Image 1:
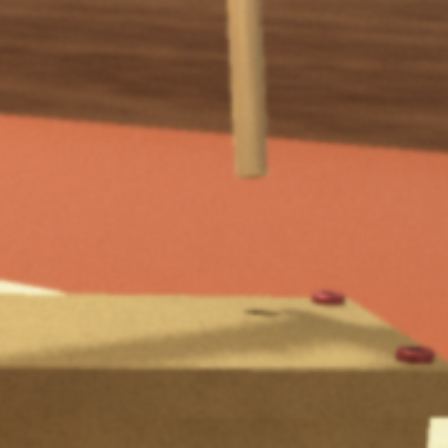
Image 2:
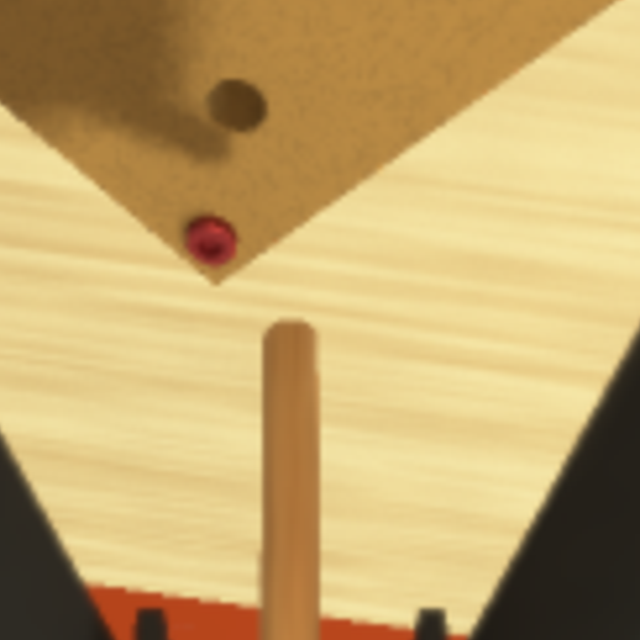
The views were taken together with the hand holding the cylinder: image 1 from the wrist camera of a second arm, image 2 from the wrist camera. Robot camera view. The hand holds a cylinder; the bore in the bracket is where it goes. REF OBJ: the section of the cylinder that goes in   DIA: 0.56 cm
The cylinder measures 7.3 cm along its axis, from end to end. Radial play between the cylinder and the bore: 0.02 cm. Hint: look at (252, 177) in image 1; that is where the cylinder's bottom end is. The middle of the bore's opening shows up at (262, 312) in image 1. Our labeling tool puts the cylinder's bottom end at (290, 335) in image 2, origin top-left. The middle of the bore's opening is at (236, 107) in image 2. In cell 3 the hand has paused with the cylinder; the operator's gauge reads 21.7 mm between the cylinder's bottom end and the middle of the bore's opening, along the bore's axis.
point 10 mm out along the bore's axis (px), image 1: (266, 254)
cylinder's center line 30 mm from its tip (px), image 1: (244, 3)
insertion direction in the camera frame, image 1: [-0.05, 0.98, 0.21]
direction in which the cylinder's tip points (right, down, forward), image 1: [0.05, 0.99, 0.13]
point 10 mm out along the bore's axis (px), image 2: (221, 178)
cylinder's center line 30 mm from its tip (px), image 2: (290, 588)
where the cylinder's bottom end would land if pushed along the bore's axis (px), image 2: (317, 180)
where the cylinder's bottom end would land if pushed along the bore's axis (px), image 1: (244, 299)
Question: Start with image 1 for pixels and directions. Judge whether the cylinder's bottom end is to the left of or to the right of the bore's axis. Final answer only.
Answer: left
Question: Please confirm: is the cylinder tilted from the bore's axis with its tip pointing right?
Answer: yes
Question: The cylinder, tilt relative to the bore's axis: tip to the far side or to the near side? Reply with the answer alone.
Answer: near side
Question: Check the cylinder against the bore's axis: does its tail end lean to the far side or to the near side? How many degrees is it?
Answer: far side, 5°
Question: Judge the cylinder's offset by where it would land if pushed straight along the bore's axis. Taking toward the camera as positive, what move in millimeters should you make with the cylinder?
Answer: 11.1 mm
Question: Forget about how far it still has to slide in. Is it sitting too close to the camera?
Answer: No
